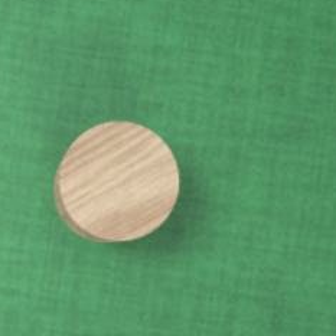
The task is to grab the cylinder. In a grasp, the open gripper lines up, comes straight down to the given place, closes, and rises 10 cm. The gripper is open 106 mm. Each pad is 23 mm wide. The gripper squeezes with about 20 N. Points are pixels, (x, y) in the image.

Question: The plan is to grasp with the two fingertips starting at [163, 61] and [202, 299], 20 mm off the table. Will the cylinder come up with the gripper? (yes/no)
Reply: no
